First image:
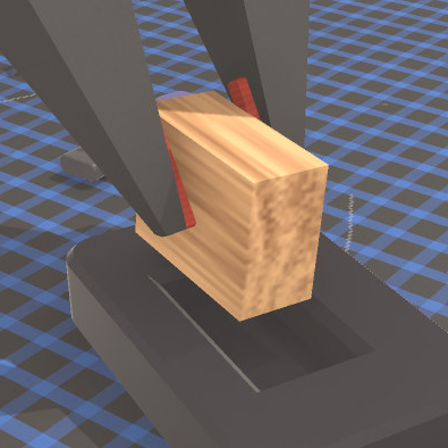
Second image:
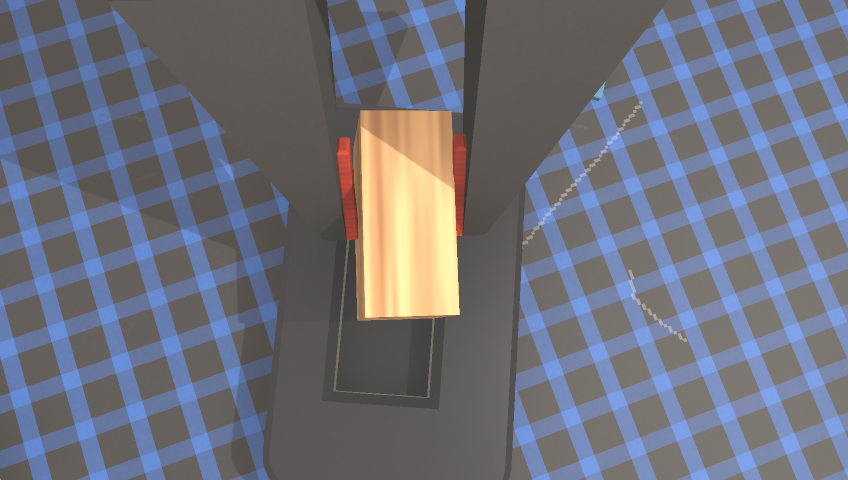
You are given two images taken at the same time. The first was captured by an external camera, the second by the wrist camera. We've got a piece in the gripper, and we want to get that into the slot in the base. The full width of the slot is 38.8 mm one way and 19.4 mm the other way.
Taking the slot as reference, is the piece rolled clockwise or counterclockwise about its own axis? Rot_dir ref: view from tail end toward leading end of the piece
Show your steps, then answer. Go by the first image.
Across its leading end, its midline runs from (184, 274) to (254, 254)
Matched to the slot, that would run from (182, 272) to (256, 256)
So it's rolled about 6° counterclockwise
Final answer: counterclockwise
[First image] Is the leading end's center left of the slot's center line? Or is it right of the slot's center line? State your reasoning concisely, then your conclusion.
Leading end at (220, 264), slot at (255, 310)
Gap along the axis ≈ 2.8 mm
Pushed straight in, it lands at (220, 277)
Its miss has a component of 33.8 px left
Scale that way ≈ 5.43 px/mm
Offset = 33.8 / 5.43 = 6.2 mm
Final answer: left
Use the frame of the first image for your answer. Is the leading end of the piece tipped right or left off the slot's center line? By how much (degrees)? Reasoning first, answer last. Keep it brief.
Leading end at (220, 264)
20 mm back along its center line: (228, 168)
If it were straight, that would be at (217, 167)
The difference has a component of 10.9 px right
At about 5.6 px/mm, that's 10.9 / 5.6 = 1.9 mm
Its tail end leans asin(1.9 / 20) = 5° that way, so its leading end points left
Final answer: left, 5°
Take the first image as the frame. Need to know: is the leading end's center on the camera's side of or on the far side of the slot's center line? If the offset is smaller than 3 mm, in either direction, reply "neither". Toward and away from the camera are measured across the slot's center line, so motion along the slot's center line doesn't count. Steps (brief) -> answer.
Leading end at (220, 264), slot at (255, 310)
Gap along the axis ≈ 2.8 mm
Pushed straight in, it lands at (220, 277)
Its miss has a component of 33.8 px away from the camera
Scale that way ≈ 2.9 px/mm
Offset = 33.8 / 2.9 = 11.7 mm
Final answer: far side
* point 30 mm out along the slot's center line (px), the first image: (253, 159)
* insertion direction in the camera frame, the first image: [-0.01, 0.87, 0.49]
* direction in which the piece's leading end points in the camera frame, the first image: [-0.11, 0.87, 0.48]
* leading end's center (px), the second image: (394, 232)
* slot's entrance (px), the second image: (389, 298)
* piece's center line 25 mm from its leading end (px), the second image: (408, 213)
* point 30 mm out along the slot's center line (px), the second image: (390, 280)
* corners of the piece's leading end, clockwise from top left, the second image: (353, 147), (429, 147), (435, 318), (357, 320)
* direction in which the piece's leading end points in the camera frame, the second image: [-0.13, 0.12, 0.98]
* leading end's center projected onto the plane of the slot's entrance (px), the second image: (394, 235)
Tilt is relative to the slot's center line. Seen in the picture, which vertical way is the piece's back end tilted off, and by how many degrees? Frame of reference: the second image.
Down, 3°
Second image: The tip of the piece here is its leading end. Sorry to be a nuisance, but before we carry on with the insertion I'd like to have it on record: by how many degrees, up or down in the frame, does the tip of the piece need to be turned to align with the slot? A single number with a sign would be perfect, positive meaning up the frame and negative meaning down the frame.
-3°
